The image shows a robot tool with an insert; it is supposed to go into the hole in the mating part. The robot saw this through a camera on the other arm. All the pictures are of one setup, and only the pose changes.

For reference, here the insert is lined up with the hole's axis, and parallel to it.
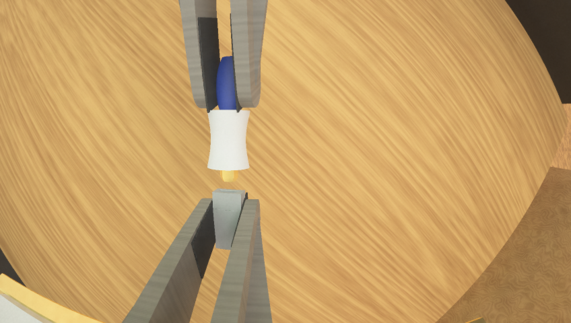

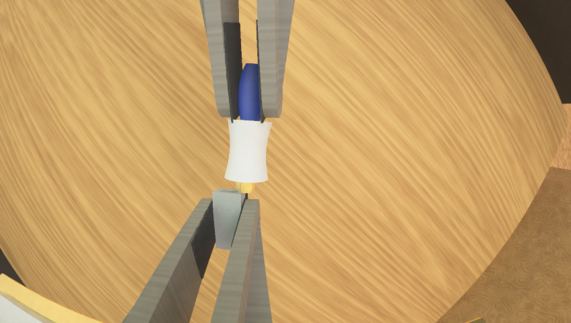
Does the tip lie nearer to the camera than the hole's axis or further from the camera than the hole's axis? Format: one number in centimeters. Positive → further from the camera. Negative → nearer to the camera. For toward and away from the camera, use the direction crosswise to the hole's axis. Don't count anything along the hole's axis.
-0.31
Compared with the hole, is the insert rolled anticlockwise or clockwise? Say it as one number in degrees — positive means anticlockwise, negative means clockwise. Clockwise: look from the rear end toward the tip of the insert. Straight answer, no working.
27
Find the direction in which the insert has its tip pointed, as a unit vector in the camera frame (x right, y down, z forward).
[-0.08, 0.98, 0.16]

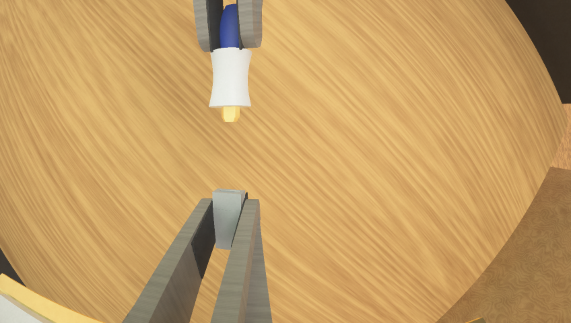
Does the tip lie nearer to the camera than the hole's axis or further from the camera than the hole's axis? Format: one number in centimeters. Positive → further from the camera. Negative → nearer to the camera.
0.15
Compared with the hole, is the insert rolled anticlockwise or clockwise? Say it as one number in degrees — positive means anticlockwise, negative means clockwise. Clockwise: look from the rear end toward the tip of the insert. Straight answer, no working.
0
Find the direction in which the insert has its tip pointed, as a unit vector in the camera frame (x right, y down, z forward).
[-0.01, 0.99, 0.15]

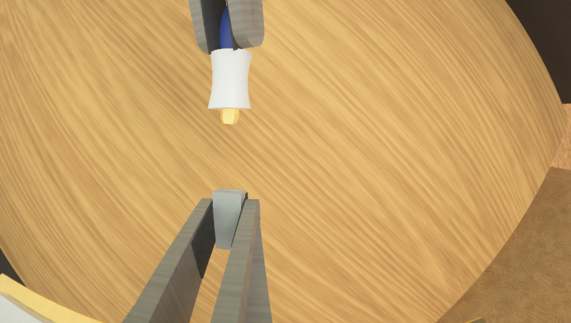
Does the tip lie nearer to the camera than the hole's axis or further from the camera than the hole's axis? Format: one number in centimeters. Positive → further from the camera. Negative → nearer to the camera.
-0.01
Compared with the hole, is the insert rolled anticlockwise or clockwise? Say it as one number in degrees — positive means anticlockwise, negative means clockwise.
0
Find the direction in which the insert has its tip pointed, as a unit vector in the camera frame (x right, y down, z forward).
[-0.03, 0.99, 0.15]

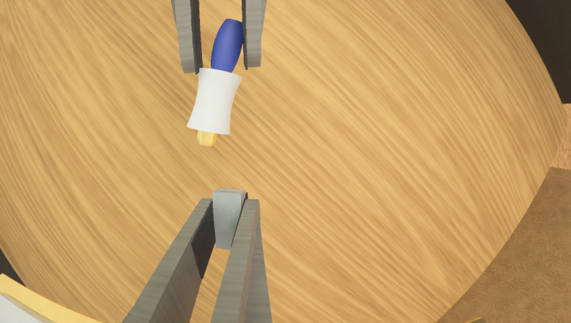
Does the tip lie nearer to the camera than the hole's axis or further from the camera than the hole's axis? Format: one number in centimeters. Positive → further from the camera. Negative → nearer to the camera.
-0.15
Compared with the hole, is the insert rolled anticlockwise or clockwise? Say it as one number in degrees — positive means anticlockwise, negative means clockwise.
28
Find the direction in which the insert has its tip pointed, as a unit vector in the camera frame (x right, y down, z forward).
[-0.22, 0.96, 0.15]

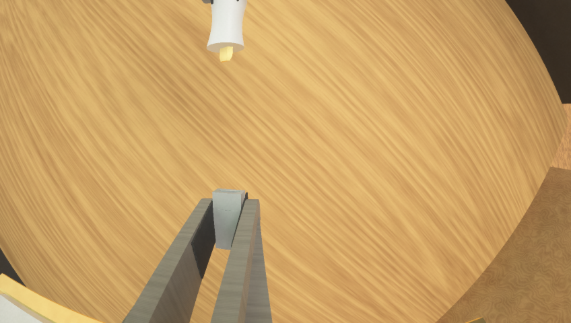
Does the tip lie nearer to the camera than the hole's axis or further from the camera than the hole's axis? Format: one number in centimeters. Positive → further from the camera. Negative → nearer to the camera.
0.66
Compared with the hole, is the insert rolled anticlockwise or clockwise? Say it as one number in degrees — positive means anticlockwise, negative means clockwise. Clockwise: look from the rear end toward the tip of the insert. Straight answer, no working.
-28
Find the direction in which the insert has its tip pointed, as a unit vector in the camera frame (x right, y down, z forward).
[-0.03, 0.99, 0.15]

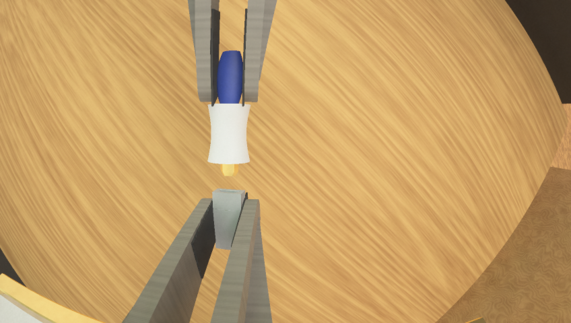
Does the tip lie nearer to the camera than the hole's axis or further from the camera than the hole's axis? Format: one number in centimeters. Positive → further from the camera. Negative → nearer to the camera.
0.03
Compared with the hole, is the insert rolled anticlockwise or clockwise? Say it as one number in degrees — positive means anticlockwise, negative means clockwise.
0
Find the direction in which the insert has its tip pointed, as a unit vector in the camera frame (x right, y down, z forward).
[-0.03, 0.99, 0.15]
